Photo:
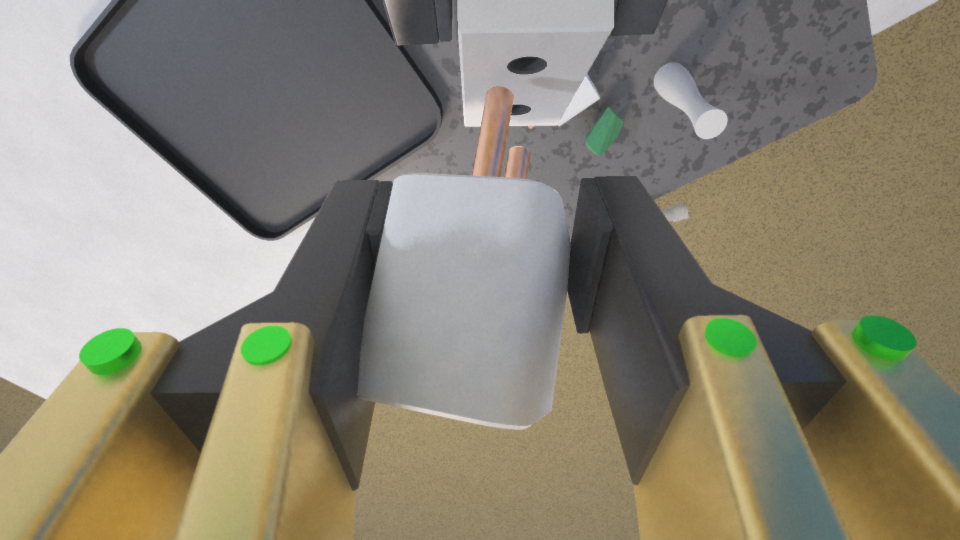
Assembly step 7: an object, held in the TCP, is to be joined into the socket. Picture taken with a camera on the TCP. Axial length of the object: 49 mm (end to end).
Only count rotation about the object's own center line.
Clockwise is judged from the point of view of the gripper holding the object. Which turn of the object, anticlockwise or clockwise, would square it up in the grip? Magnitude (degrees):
15 deg clockwise
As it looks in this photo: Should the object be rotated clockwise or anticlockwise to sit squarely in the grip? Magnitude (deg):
15 deg clockwise
